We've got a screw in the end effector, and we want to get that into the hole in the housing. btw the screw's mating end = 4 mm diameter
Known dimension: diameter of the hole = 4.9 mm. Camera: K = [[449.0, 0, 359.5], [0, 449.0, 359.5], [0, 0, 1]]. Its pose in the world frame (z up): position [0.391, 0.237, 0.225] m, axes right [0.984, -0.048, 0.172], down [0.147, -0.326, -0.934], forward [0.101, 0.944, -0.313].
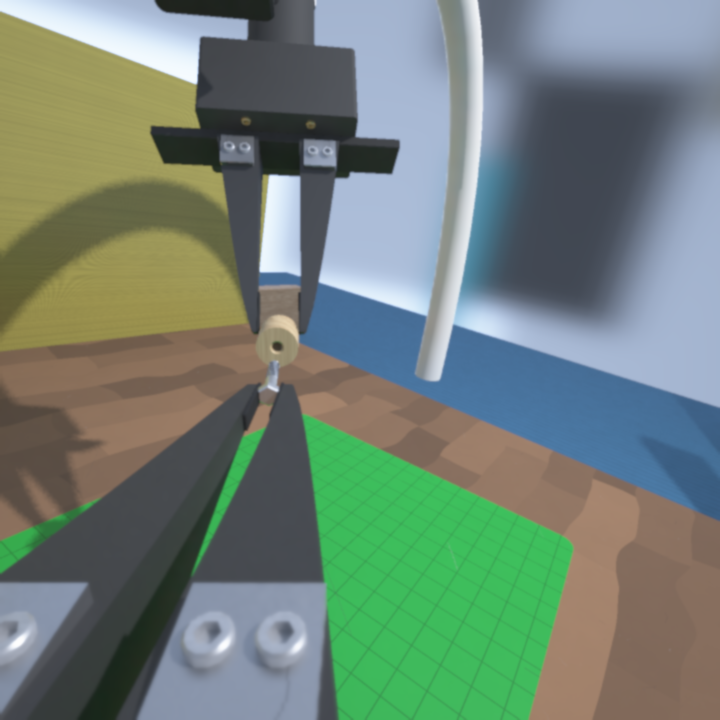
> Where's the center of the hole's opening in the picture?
[277, 347]
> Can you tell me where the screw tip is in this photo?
[274, 365]
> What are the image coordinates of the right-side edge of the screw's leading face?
[279, 366]
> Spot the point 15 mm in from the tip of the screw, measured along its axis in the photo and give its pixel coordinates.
[271, 381]
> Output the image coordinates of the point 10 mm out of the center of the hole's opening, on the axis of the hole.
[275, 354]
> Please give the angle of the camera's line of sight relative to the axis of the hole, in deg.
19 degrees
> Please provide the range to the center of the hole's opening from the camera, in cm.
21.7 cm
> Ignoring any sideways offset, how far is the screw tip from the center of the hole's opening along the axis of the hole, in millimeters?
49 mm
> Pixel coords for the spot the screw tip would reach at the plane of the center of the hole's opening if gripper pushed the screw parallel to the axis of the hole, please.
[280, 327]
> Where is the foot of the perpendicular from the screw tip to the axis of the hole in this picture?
[270, 389]
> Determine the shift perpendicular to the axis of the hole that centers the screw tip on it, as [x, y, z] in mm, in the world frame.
[-0.4, 0.1, -9.8]
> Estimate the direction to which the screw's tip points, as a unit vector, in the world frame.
[-0.07, 1.00, 0.02]
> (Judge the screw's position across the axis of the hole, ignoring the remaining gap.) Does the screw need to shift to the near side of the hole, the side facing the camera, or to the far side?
far
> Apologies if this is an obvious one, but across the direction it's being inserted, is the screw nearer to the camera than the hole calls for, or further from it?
nearer
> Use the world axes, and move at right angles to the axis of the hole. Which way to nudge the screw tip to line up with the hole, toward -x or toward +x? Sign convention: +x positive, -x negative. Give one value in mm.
0
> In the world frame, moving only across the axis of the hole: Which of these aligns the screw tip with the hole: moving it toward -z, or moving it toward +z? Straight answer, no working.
-z
